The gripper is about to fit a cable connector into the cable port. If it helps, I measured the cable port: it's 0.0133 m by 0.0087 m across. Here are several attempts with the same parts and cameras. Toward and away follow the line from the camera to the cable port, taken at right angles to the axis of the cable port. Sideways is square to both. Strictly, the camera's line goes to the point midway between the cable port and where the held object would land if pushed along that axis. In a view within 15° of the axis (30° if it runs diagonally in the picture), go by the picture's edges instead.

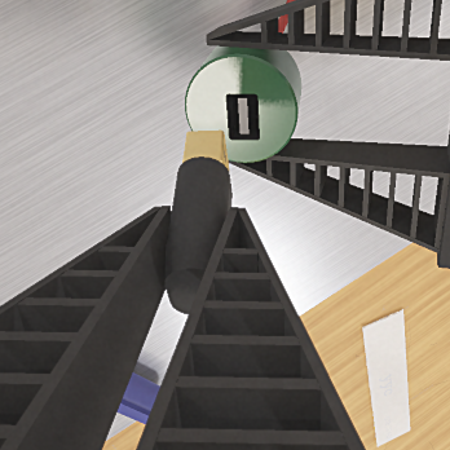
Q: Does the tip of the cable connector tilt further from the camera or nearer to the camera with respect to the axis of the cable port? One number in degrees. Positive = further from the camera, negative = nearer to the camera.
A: -13.5
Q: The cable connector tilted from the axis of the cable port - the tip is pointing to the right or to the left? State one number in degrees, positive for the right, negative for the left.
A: -12.1
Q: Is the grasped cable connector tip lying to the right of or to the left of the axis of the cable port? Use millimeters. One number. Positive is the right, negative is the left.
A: -4.1
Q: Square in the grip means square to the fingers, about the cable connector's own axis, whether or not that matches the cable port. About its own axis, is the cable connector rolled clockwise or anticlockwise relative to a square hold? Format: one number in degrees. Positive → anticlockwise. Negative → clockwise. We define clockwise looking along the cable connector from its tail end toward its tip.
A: -0.8
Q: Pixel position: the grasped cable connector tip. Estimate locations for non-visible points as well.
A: (208, 152)
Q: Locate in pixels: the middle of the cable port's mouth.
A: (243, 117)
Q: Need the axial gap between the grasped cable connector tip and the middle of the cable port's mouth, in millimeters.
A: 30.1

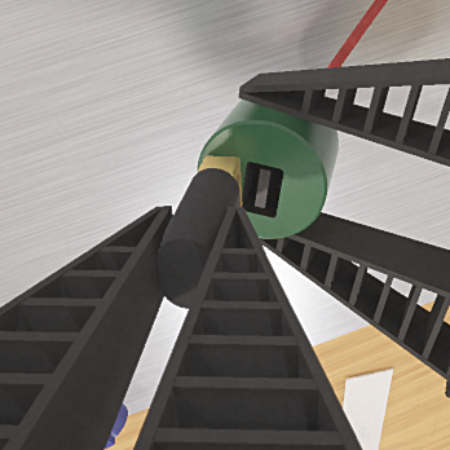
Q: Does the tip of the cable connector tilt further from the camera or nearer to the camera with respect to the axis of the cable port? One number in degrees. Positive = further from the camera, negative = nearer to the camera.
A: 5.6
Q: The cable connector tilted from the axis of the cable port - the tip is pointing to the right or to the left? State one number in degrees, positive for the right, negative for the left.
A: -5.1
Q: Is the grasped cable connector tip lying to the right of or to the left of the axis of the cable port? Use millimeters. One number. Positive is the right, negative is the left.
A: -8.5
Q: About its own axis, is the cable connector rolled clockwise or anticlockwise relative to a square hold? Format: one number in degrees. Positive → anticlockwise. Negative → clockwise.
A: -1.0
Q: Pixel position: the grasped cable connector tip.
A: (224, 181)
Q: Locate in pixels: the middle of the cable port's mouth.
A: (261, 190)
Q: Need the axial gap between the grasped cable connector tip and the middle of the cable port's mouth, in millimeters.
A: 0.9

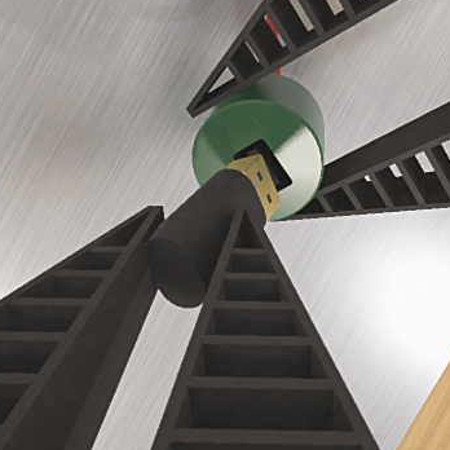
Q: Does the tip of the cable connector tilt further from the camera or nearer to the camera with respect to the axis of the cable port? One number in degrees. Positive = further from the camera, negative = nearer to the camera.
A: -5.1
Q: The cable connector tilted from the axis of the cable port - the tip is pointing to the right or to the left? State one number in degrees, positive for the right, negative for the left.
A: 14.6
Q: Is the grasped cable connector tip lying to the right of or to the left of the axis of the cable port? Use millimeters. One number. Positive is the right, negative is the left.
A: -0.7
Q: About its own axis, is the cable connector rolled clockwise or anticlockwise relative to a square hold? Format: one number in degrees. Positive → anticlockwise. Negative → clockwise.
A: 21.1
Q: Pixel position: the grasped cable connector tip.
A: (256, 182)
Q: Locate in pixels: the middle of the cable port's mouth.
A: (263, 169)
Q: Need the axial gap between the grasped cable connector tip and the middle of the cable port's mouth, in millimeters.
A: 3.7

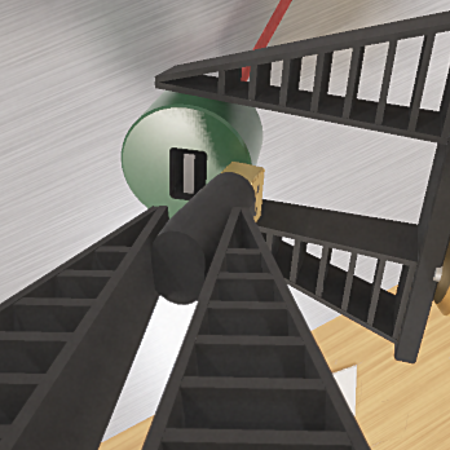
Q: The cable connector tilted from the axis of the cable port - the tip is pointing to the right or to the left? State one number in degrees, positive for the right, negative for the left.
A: 11.0
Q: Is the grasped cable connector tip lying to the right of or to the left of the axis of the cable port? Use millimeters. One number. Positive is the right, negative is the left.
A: 13.5
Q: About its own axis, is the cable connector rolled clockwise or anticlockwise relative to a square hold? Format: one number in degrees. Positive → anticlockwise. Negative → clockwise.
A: -7.2
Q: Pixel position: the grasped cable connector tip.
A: (246, 189)
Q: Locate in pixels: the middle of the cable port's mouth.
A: (188, 175)
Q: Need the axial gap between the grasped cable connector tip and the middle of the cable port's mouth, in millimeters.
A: 3.5

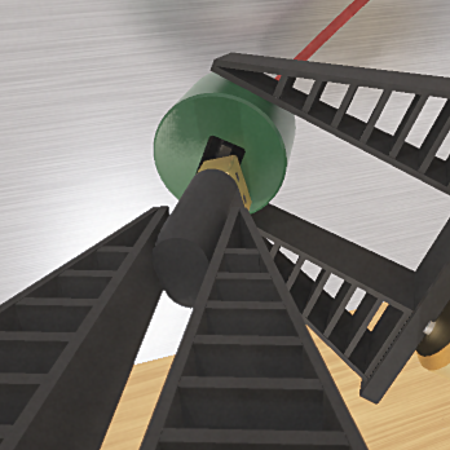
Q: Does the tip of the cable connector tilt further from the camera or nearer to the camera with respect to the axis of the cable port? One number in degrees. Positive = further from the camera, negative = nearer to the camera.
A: 0.0
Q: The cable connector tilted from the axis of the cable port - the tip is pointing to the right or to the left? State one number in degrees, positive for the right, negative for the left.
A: 0.0
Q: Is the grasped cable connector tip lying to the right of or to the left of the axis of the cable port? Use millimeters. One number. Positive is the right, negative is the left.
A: 3.5
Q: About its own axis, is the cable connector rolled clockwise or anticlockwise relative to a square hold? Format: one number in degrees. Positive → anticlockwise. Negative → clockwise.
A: 14.0
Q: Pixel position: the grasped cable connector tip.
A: (228, 182)
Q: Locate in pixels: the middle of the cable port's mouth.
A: (218, 166)
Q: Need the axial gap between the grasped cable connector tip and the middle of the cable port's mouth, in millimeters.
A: 0.9
